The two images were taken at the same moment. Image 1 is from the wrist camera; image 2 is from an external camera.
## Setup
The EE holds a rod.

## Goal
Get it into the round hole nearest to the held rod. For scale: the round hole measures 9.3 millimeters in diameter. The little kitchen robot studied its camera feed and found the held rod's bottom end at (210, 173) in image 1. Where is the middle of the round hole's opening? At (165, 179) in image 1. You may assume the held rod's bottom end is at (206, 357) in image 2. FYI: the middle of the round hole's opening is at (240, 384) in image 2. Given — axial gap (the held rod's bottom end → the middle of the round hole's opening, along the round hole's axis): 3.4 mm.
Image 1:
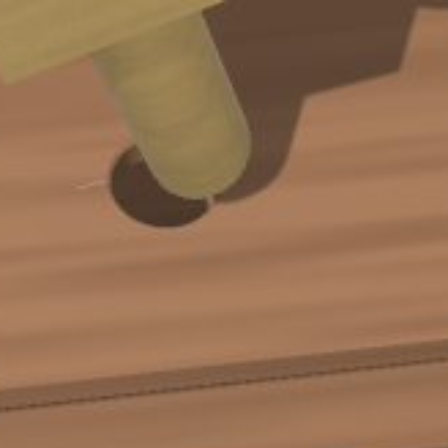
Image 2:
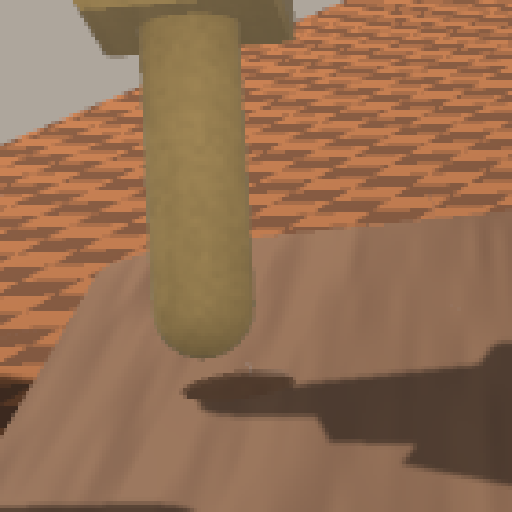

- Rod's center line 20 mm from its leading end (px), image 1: (141, 26)
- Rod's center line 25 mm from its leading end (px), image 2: (190, 68)
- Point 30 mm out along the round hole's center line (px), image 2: (201, 35)
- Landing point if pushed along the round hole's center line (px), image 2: (210, 396)
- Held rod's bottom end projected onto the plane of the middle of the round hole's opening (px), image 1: (206, 197)
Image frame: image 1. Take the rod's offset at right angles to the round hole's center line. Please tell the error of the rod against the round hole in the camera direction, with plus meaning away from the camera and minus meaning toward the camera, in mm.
-1.1 mm
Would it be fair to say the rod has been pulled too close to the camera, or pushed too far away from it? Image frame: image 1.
pulled
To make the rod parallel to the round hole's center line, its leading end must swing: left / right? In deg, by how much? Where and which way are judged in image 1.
Left, 21°
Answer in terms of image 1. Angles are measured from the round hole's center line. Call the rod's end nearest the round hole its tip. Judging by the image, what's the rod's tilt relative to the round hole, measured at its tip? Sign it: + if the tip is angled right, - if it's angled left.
21°
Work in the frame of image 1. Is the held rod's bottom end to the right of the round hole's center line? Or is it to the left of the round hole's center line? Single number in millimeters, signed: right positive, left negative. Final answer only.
+3.7
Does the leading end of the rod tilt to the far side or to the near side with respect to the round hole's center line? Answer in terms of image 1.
Far side
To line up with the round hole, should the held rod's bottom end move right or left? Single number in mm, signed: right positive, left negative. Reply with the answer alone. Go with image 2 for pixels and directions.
+2.6
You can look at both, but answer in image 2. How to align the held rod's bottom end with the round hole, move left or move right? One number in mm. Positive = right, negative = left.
+2.6
